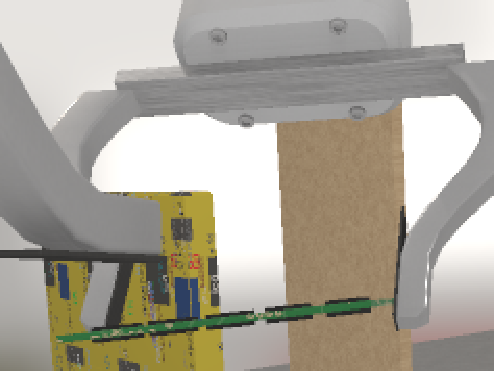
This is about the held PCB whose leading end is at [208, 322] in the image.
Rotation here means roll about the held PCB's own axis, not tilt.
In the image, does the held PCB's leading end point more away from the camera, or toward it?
Toward

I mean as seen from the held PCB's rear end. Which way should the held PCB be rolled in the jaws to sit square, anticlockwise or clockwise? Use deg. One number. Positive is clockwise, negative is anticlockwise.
-5
